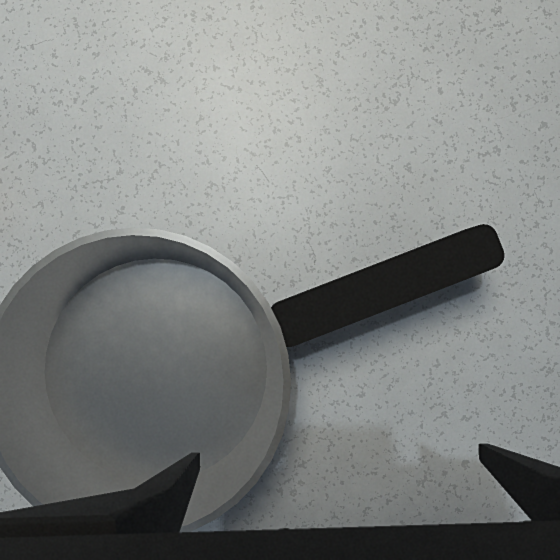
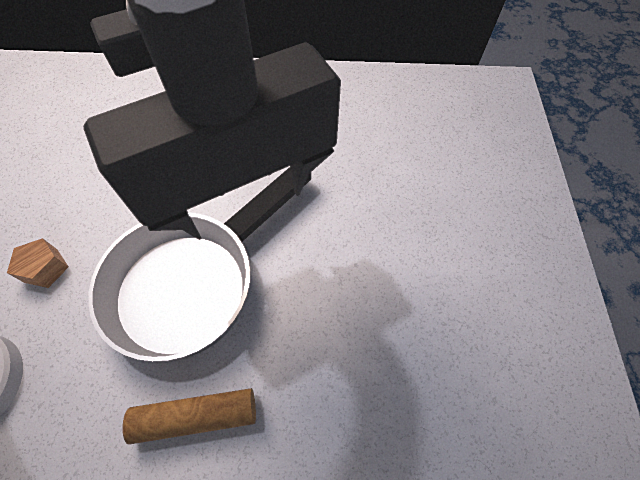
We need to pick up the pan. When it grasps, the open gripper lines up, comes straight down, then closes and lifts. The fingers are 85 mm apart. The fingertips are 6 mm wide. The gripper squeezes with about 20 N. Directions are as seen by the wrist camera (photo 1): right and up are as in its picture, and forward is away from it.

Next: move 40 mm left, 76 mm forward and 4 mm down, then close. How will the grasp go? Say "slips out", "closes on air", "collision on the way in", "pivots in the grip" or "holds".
pivots in the grip
